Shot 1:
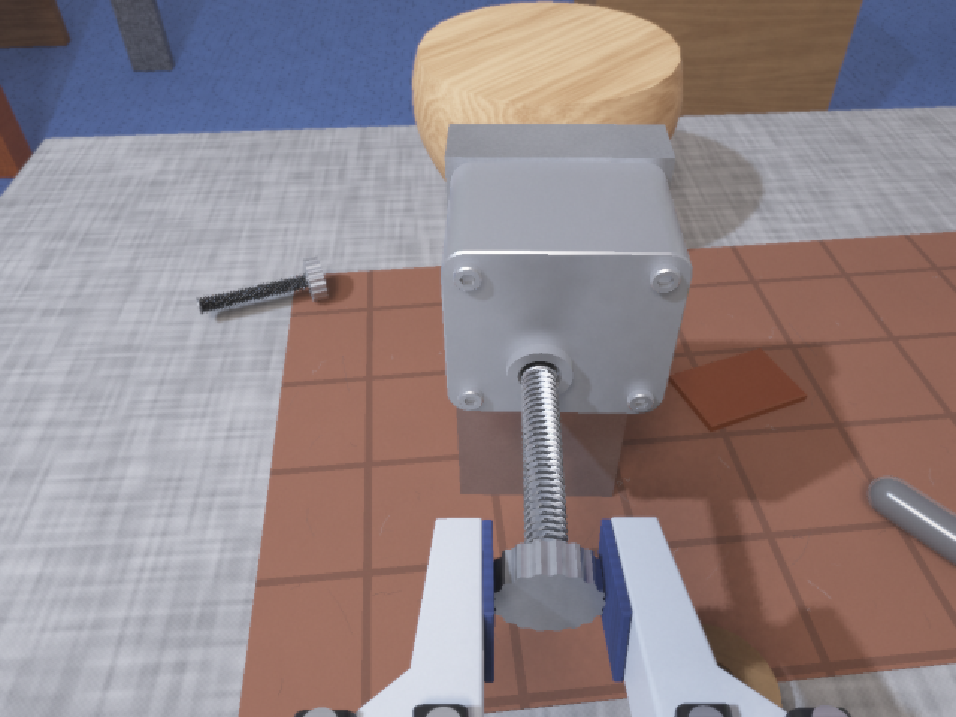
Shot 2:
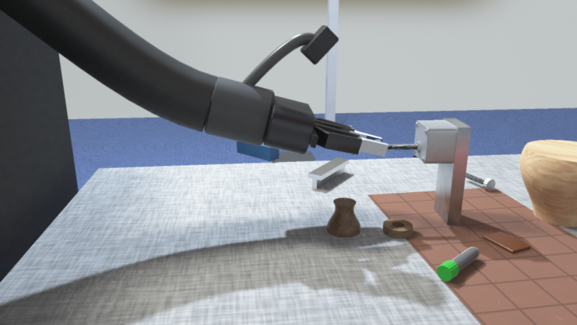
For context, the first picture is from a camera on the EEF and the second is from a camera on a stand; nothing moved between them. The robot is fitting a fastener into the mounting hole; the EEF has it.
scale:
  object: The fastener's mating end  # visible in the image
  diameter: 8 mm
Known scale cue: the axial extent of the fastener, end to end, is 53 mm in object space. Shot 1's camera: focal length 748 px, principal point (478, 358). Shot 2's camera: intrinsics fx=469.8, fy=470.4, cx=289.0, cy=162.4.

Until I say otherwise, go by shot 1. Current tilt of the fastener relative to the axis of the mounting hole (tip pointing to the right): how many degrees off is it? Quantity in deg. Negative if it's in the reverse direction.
0.0
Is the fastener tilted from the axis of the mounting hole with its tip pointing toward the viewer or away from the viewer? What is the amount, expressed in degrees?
away, 0.1°
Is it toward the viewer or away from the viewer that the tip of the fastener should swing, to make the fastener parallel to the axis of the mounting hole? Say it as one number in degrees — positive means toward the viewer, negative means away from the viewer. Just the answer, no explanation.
0.1
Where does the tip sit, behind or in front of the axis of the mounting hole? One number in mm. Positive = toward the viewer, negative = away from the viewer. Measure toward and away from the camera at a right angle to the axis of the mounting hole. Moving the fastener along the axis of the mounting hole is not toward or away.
0.0
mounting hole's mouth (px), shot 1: (539, 377)
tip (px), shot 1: (539, 377)
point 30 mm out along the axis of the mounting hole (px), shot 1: (544, 489)
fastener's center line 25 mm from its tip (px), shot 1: (543, 468)
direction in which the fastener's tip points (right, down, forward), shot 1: [0.03, -0.69, 0.73]
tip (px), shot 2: (416, 146)
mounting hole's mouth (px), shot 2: (416, 146)
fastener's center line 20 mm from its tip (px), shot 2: (401, 146)
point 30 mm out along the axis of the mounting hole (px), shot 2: (393, 147)
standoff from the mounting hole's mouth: 0.2 mm
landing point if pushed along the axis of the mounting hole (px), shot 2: (416, 146)
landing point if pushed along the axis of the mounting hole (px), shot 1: (539, 376)
